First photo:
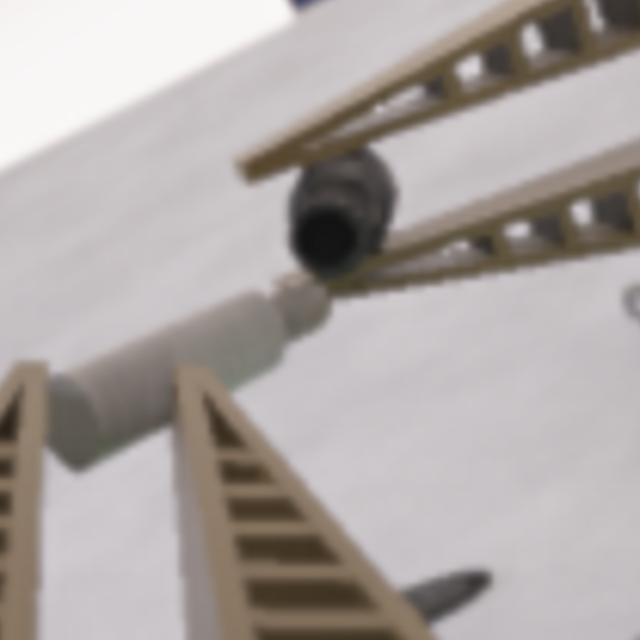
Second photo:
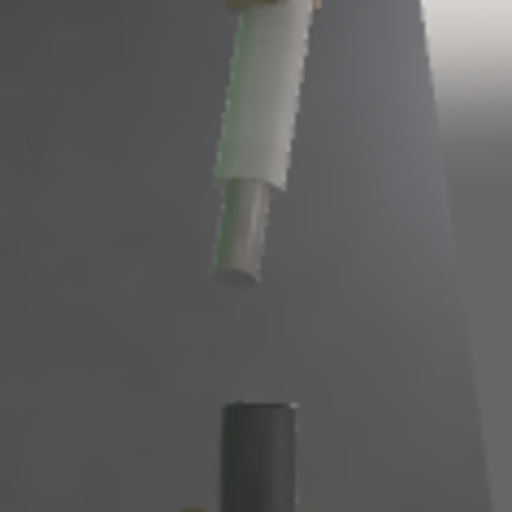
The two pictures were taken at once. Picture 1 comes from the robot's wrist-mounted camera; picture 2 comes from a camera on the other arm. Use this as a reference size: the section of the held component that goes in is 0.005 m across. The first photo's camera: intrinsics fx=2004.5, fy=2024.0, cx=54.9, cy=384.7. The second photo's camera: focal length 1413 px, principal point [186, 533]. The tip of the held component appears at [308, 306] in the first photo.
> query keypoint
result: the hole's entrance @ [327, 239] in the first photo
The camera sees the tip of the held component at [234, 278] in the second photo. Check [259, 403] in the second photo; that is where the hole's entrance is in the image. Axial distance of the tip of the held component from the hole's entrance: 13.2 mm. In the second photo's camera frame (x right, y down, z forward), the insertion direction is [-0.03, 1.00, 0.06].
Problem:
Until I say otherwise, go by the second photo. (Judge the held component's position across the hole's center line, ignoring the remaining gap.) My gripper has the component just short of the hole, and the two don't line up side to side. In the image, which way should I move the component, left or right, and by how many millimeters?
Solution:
Right, 3.1 mm
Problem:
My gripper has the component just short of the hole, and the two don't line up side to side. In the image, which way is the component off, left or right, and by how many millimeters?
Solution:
Left, 3.1 mm
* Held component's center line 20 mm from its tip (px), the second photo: [260, 110]
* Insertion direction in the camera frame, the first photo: [0.22, -0.28, 0.93]
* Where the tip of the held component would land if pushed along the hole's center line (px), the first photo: [321, 273]
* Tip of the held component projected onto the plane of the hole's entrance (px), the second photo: [230, 403]
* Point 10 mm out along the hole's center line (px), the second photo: [262, 308]
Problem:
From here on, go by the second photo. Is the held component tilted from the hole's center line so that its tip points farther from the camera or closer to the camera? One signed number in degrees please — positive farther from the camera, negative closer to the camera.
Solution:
-17
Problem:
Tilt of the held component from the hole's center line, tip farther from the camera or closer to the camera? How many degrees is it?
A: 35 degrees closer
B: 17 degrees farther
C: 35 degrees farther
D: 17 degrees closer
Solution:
D
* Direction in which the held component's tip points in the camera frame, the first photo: [0.52, -0.23, 0.82]
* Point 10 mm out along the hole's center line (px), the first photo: [317, 262]
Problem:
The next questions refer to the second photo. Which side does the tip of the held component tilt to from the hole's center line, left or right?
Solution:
Left
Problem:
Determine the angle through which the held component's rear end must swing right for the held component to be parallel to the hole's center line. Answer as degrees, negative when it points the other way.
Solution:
-7
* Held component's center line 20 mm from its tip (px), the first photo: [210, 354]
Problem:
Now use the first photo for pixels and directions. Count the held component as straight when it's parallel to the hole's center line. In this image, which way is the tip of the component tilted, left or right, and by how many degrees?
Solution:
Right, 18 degrees
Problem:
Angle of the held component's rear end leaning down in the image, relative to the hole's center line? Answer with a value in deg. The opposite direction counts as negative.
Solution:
-1
